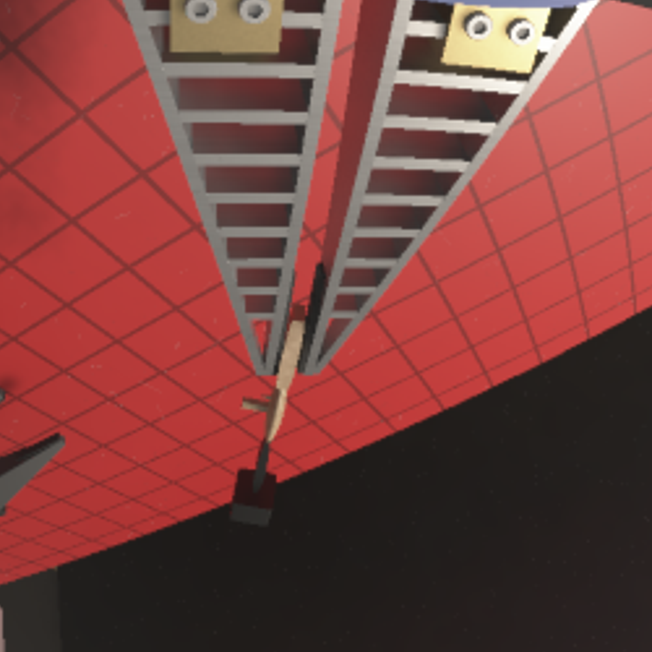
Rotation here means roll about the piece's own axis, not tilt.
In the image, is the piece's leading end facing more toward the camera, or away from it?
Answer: Away
